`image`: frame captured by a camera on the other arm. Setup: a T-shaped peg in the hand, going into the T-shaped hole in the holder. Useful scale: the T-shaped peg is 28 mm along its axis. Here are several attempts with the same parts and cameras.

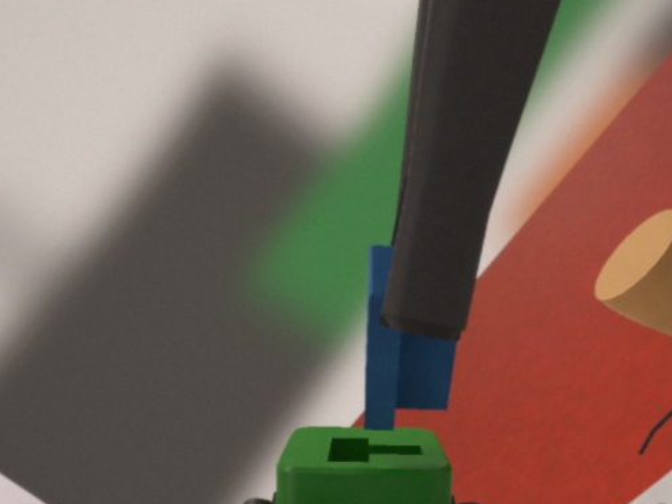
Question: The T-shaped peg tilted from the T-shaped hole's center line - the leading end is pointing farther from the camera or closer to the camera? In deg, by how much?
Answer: farther, 34 degrees

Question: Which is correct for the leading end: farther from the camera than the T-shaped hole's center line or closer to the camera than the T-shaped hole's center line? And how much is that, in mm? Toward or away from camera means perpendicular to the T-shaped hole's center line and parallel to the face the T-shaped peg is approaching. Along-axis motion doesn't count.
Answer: 0 mm

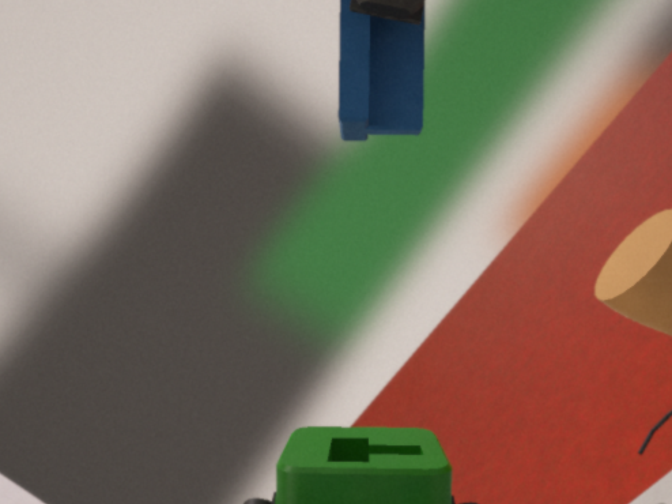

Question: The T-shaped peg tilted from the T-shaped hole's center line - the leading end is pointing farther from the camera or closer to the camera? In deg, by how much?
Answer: 0 degrees

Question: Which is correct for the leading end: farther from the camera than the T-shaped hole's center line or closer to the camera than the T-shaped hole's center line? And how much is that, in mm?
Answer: 0 mm

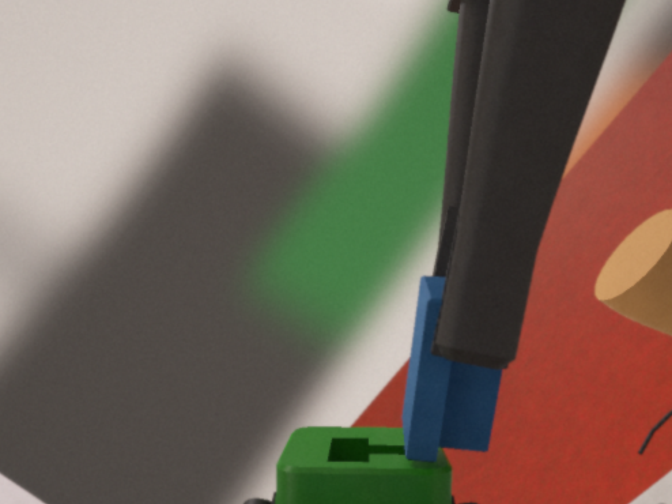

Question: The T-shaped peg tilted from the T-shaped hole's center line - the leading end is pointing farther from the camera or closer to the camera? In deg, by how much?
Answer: farther, 16 degrees

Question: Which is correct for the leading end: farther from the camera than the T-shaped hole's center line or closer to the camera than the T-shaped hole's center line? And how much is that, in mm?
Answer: closer, 1 mm

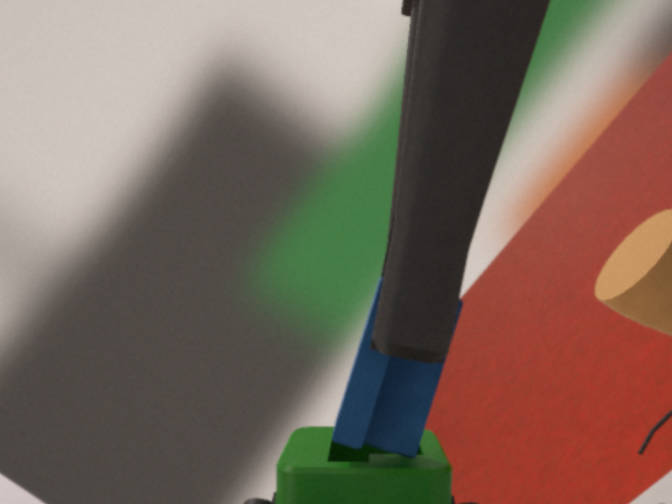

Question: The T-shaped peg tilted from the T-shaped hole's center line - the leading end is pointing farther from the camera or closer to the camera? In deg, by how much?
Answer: closer, 1 degree

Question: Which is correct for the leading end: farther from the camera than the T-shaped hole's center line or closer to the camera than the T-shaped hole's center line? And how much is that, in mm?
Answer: closer, 5 mm

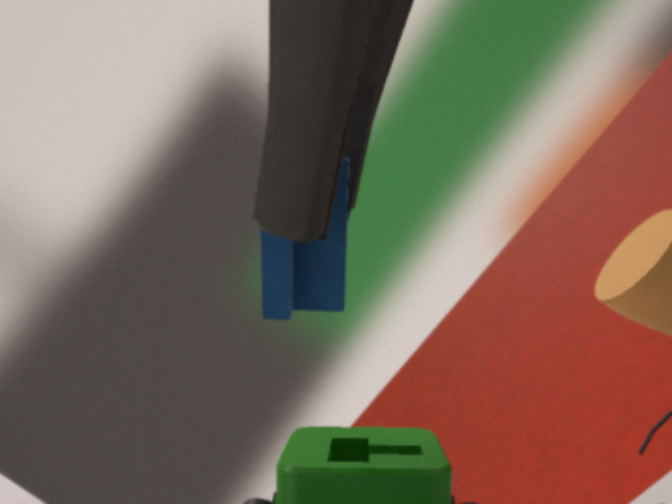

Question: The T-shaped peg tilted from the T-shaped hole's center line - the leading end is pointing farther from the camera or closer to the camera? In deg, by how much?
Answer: farther, 18 degrees

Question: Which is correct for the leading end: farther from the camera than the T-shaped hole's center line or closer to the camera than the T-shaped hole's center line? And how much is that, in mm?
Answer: farther, 8 mm

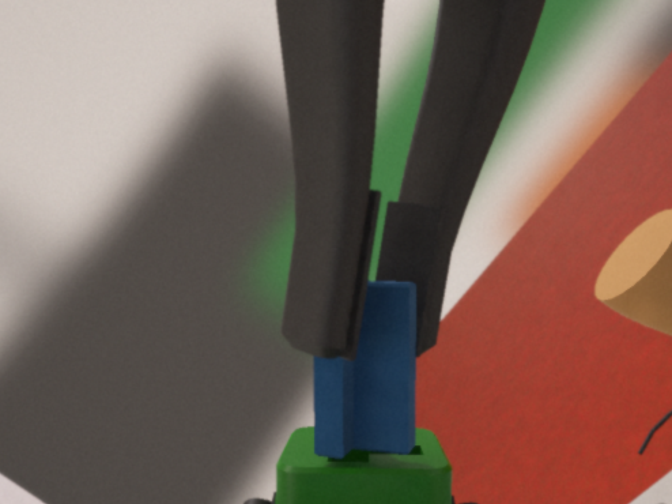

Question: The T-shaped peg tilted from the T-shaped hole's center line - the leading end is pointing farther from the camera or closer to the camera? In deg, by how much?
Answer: farther, 5 degrees

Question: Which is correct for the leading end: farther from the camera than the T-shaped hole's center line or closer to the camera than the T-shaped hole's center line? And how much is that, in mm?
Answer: closer, 6 mm

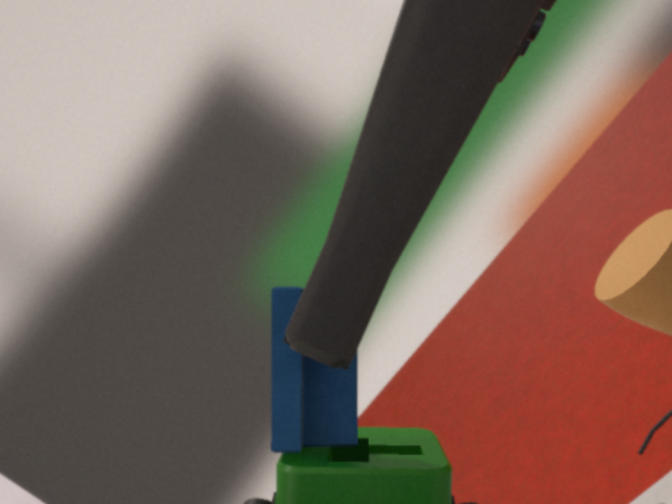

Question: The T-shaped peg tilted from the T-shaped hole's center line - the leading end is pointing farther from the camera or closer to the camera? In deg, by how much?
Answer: closer, 2 degrees

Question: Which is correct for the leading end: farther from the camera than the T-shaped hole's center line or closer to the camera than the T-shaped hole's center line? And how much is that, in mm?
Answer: farther, 1 mm

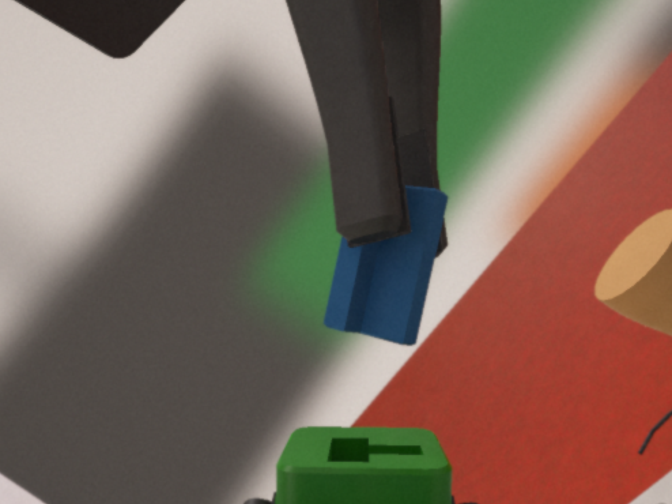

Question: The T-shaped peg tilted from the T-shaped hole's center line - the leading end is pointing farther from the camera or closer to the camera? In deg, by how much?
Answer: 0 degrees

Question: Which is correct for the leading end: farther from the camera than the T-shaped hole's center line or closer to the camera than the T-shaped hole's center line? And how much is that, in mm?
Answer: farther, 4 mm
